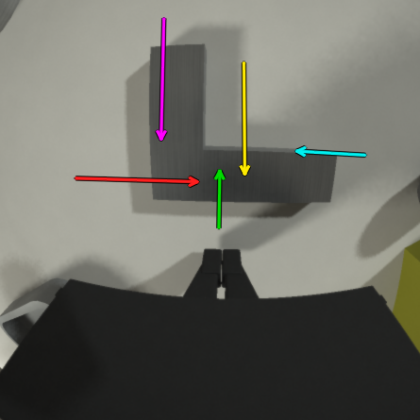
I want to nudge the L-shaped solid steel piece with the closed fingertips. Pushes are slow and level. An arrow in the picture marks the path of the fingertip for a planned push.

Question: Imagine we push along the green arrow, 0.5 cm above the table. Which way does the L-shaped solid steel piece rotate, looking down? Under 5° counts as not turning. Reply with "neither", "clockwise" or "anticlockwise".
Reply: neither
